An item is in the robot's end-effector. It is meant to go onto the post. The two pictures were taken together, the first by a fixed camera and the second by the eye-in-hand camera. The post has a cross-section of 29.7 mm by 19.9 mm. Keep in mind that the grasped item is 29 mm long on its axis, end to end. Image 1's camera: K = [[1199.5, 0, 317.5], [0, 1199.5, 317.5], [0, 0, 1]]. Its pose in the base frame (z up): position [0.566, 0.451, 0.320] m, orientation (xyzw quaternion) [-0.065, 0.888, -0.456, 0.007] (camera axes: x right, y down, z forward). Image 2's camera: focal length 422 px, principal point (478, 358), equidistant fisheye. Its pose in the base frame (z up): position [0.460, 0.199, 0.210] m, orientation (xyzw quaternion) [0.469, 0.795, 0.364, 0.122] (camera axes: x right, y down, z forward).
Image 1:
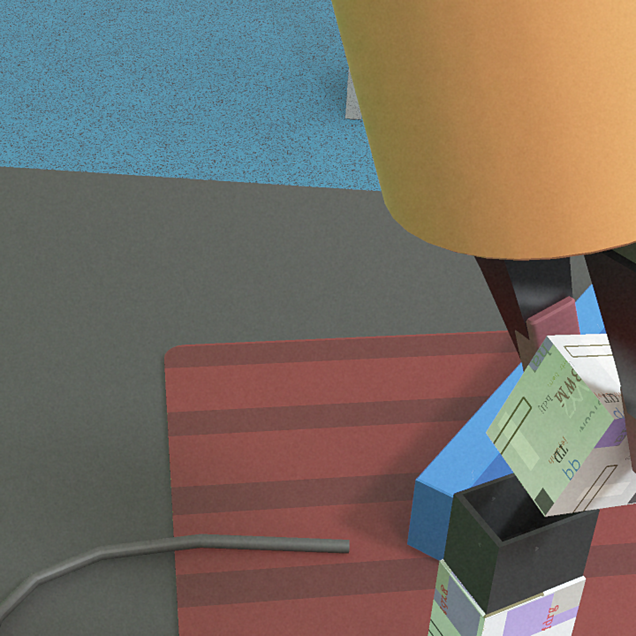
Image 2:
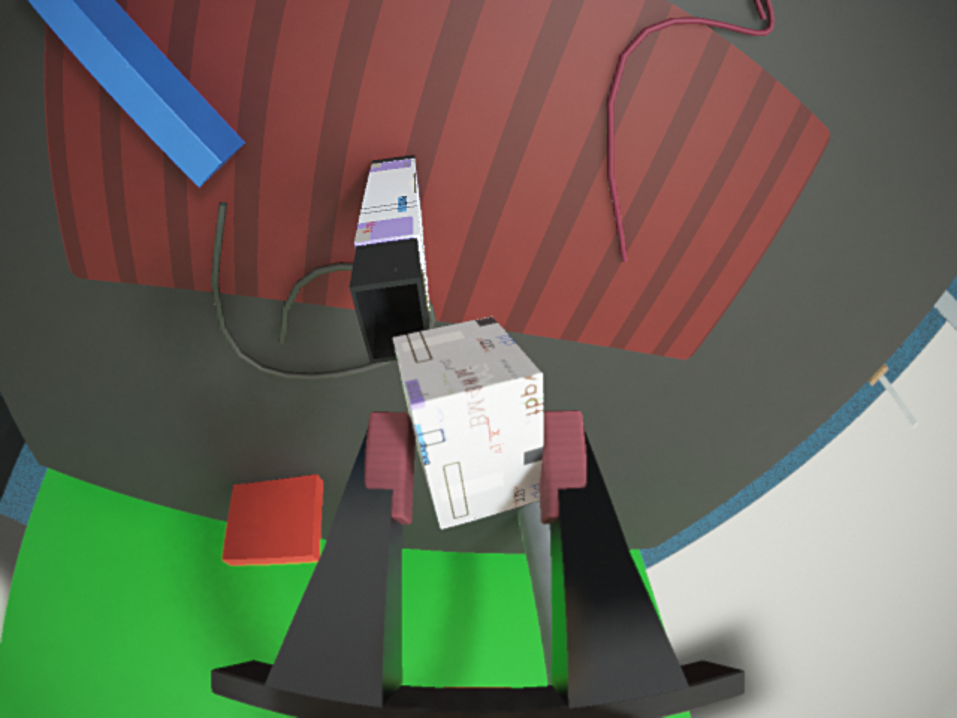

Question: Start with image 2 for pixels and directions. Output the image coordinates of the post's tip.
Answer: (393, 323)
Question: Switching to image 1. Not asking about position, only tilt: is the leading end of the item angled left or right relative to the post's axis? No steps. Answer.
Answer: Left
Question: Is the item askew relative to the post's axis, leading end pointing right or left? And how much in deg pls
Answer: 18 deg left
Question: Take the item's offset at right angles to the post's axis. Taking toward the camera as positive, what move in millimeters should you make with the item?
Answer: -12.5 mm
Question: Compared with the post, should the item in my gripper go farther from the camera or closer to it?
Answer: It should go farther from the camera.
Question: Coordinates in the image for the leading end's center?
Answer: (570, 467)
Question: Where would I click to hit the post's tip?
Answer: (526, 501)
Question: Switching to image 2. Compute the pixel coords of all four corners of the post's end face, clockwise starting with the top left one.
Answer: (349, 287), (420, 277), (432, 355), (370, 363)
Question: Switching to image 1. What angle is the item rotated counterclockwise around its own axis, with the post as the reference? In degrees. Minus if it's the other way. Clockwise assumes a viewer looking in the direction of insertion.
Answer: 0
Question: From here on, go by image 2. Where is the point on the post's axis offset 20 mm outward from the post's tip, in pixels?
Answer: (393, 373)
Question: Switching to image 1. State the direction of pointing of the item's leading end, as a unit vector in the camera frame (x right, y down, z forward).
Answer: [-0.36, 0.75, 0.56]
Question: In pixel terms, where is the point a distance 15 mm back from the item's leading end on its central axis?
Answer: (603, 420)
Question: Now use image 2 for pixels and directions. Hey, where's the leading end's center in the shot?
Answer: (452, 387)
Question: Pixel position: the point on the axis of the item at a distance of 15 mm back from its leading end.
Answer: (467, 420)
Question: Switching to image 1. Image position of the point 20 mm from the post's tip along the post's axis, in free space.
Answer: (539, 440)
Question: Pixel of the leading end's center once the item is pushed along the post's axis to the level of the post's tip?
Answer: (552, 545)
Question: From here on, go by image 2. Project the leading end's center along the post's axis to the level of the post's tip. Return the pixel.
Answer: (443, 325)
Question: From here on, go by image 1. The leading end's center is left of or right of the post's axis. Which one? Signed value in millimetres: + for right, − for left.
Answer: +8.1
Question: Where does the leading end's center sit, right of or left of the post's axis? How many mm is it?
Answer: 8.1 mm right
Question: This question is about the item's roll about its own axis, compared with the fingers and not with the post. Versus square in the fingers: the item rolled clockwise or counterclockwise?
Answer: Counterclockwise
